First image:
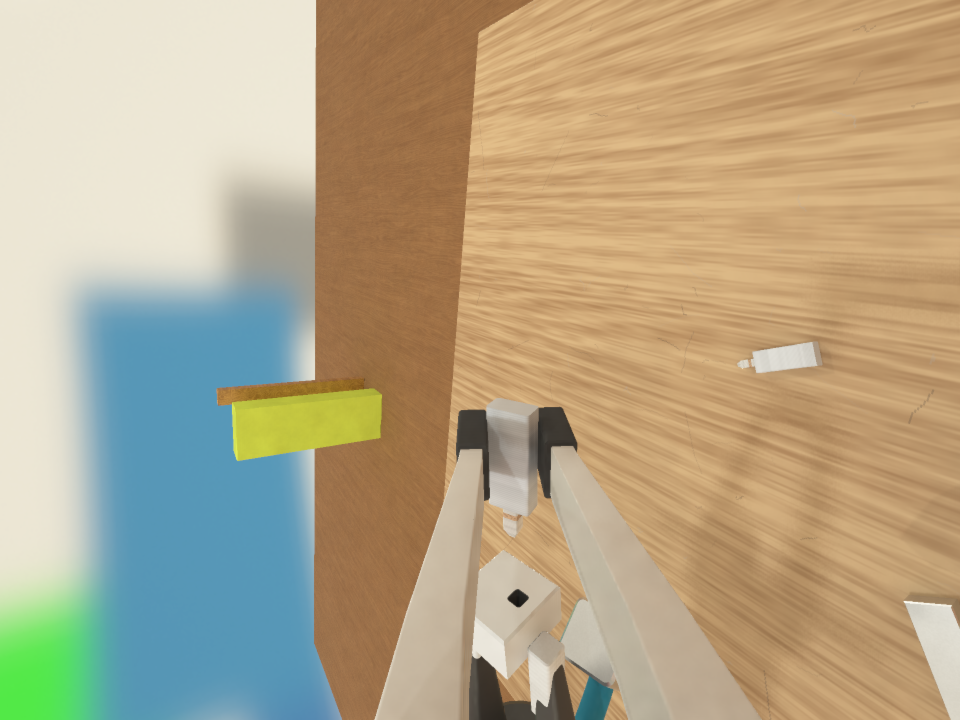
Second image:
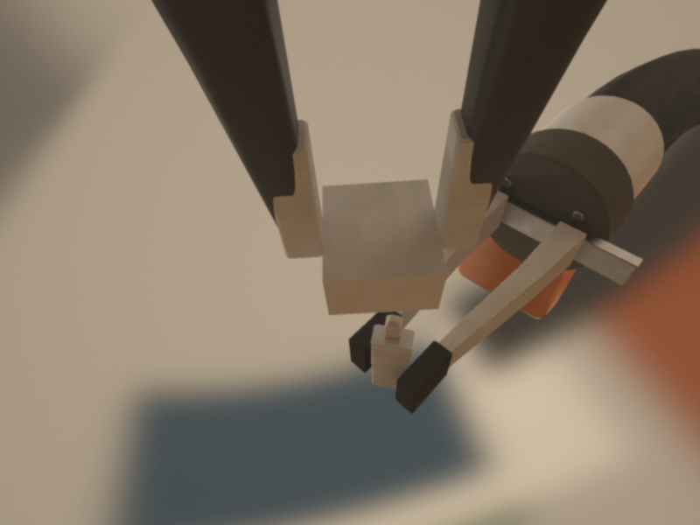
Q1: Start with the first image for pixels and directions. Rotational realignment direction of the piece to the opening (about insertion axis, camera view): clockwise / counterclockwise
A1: clockwise
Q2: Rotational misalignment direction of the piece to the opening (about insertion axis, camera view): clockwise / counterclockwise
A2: counterclockwise
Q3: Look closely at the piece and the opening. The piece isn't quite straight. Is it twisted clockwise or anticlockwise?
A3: anticlockwise
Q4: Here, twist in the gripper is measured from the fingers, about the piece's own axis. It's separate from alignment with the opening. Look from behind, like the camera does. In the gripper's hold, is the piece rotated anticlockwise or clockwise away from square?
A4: It's rotated clockwise by 32 degrees.
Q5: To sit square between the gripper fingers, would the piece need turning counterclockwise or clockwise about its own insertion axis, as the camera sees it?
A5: Counterclockwise
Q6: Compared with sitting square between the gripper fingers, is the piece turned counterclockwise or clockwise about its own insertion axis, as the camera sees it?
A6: Clockwise
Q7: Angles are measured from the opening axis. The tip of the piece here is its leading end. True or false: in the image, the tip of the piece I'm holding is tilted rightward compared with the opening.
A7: False
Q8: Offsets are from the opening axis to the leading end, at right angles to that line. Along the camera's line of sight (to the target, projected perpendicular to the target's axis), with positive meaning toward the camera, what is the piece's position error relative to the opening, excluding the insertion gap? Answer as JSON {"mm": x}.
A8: {"mm": -1}
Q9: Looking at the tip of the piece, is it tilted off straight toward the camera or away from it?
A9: Toward
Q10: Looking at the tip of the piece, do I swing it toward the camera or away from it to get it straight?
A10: Away
